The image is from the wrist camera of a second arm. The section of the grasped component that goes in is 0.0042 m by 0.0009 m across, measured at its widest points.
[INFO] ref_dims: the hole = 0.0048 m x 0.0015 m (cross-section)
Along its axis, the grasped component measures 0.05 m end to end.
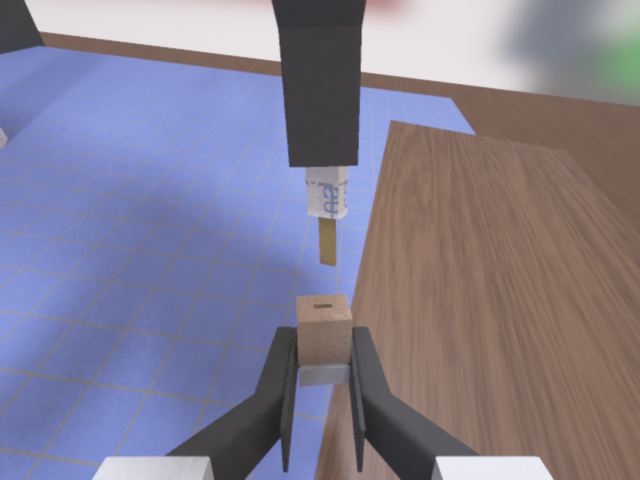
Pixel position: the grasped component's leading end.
(328, 264)
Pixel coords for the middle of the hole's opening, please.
(323, 306)
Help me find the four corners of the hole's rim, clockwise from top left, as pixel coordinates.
(313, 304), (332, 303), (332, 307), (313, 308)
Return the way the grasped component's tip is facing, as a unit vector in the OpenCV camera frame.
[0.03, 0.92, 0.40]
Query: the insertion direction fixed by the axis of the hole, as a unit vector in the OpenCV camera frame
[-0.01, 0.91, 0.41]
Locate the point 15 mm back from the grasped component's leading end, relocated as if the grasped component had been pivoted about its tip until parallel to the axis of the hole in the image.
(329, 208)
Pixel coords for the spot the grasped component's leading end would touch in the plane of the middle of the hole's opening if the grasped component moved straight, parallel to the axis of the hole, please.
(327, 298)
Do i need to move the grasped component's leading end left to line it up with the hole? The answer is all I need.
yes
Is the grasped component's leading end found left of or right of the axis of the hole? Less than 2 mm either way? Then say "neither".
neither
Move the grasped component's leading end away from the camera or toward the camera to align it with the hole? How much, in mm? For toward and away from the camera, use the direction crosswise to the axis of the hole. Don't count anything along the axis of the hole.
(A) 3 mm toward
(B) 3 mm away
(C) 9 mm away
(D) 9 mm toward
A
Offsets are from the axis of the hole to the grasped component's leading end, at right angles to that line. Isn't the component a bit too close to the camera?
No
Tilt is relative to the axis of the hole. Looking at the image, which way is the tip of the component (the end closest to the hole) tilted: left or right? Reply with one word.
right
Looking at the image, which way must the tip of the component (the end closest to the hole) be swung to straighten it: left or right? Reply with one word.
left
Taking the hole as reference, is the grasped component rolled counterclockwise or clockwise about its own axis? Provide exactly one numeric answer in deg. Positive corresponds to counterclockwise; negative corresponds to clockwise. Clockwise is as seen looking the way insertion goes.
-31
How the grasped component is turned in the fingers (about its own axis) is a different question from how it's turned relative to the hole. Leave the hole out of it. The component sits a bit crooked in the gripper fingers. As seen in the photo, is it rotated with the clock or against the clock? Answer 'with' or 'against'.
with
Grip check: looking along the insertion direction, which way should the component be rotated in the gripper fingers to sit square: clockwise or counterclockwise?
Counterclockwise
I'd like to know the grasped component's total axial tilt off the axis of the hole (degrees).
2°
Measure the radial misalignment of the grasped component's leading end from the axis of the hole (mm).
3 mm
